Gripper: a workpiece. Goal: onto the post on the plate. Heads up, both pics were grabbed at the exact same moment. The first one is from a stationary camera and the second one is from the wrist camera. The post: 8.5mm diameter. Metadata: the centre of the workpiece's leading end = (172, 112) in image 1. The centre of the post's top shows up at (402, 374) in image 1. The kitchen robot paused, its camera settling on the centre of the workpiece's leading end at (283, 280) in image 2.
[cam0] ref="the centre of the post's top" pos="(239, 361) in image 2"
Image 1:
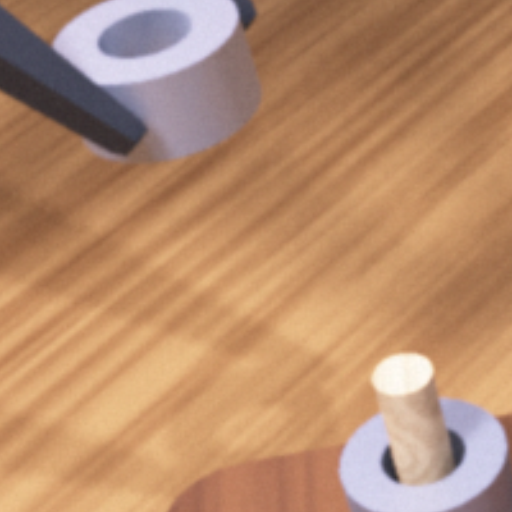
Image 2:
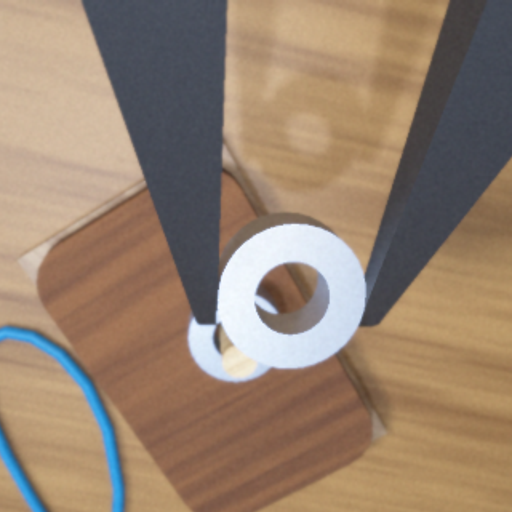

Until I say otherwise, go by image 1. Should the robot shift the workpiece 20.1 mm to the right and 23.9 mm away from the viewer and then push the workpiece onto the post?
No. That move goes the wrong way. Swing the workpiece's back end 2 deg toward the viewer, pivoting on its leading end. Move the workpiece 20.1 mm to the right and 23.9 mm toward the viewer. Then slide it straight on.
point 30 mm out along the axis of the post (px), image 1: (359, 207)
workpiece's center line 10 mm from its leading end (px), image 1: (150, 49)
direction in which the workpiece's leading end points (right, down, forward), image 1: [0.10, 0.76, 0.64]
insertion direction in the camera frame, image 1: [0.07, 0.74, 0.67]
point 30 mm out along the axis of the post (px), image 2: (246, 417)
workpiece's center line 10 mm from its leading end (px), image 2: (290, 294)
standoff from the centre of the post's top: 36.1 mm
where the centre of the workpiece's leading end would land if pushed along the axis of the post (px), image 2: (266, 235)
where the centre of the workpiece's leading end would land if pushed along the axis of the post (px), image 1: (237, 312)
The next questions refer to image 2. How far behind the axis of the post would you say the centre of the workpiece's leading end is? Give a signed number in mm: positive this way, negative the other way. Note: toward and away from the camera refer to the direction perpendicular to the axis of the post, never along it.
-28.7
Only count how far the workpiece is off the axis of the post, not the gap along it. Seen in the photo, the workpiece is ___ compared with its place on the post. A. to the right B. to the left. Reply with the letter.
A
